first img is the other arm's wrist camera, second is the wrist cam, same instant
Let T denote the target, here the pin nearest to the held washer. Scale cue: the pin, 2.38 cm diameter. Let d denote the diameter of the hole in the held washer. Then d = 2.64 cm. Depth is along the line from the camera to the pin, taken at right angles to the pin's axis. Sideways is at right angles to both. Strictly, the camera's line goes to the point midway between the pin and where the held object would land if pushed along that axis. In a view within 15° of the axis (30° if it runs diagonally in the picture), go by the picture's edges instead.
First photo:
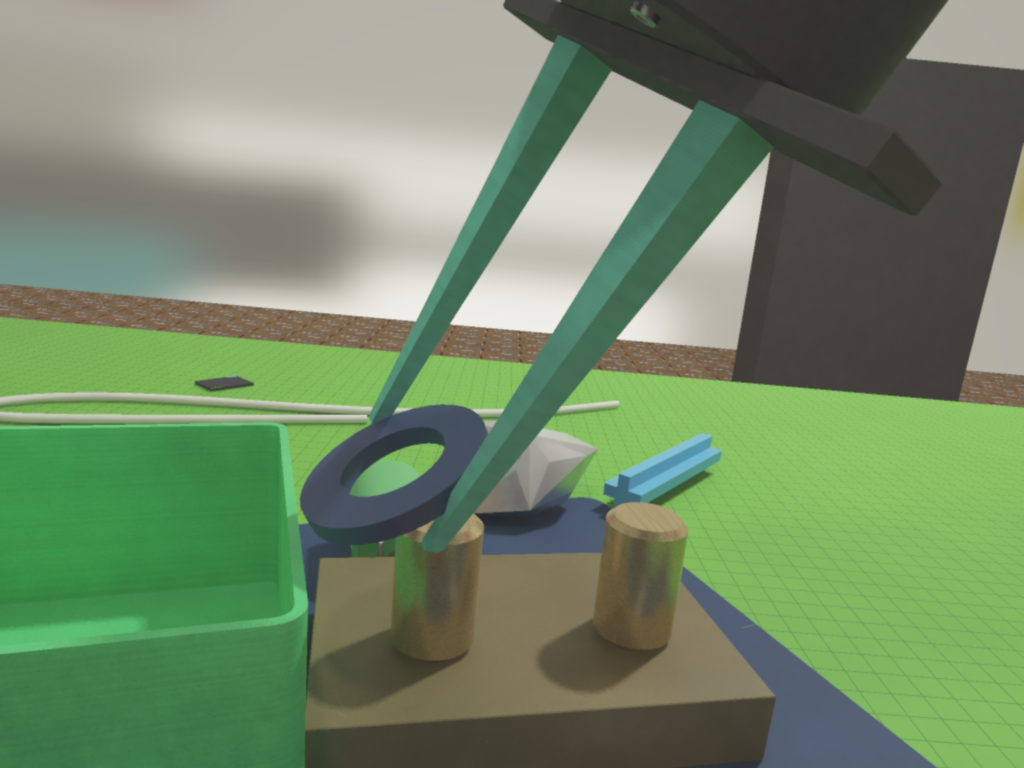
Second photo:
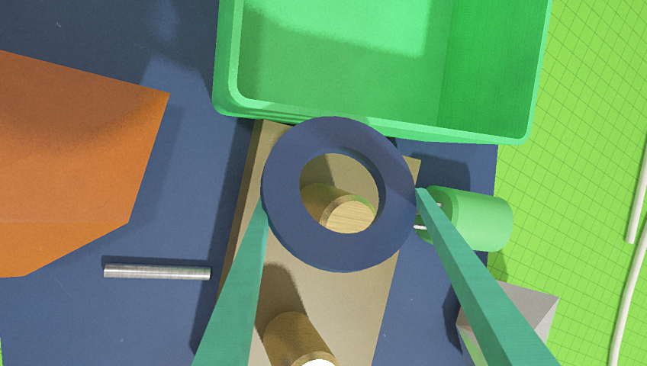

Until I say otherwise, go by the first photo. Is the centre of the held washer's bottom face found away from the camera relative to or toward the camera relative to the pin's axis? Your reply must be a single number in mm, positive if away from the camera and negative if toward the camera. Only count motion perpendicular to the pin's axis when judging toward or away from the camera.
-18
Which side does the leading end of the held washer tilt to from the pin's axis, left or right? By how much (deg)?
Right, 25 degrees
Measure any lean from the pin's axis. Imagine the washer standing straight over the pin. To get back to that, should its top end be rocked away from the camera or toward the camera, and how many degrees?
Away from the camera, 12 degrees.
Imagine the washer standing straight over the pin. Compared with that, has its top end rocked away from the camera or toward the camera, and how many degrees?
Toward the camera, 12 degrees.
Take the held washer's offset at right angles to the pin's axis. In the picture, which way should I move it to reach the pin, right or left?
right
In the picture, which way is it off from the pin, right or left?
left
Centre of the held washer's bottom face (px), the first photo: (401, 476)
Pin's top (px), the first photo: (440, 518)
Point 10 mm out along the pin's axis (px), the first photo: (443, 483)
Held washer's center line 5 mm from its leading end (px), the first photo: (392, 460)
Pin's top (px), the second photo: (351, 227)
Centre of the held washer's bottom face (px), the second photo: (338, 193)
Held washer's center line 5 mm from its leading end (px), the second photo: (343, 188)
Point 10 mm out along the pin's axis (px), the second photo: (363, 234)
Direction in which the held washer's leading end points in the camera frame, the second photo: [-0.28, 0.33, 0.90]
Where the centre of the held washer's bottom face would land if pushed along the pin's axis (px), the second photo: (317, 185)
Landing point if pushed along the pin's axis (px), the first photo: (397, 548)
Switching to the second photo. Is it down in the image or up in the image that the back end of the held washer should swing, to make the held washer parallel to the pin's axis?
Down
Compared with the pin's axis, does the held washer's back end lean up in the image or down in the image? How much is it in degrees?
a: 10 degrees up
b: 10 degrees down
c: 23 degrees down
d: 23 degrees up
d
